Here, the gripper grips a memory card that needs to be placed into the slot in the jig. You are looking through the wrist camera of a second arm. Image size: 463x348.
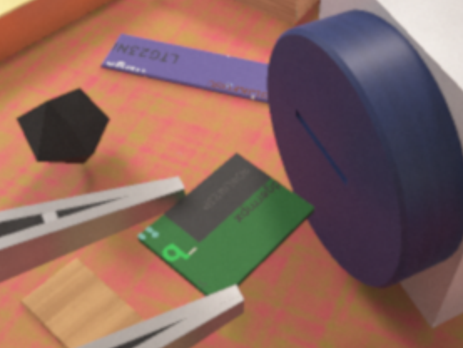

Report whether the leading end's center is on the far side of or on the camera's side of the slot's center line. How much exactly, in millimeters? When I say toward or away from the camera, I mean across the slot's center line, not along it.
Far side, 5.0 mm

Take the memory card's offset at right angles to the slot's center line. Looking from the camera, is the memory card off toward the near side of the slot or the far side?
Far side

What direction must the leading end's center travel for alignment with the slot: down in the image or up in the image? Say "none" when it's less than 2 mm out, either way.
Up

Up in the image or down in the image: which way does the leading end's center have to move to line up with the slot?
Up

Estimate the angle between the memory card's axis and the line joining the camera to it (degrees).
62 degrees

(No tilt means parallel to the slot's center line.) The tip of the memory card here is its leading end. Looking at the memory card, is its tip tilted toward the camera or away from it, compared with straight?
away

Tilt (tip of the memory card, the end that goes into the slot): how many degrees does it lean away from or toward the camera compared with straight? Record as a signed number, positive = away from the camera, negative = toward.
13°

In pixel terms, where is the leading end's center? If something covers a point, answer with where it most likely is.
(274, 181)

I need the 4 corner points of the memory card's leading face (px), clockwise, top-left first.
(236, 151), (315, 207), (314, 212), (236, 157)

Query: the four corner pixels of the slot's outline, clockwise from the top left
(295, 108), (347, 179), (346, 186), (295, 115)

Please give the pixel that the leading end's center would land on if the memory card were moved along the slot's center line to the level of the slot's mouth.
(318, 164)

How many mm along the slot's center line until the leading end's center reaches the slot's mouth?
11.8 mm

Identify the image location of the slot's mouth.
(320, 146)

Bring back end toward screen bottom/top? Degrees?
Toward screen top, 18°

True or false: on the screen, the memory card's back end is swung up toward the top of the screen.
False

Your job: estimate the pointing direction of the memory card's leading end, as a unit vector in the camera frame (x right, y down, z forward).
[0.65, -0.59, 0.48]

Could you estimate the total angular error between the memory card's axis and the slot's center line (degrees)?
22 degrees

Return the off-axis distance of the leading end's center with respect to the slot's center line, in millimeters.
6.3 mm
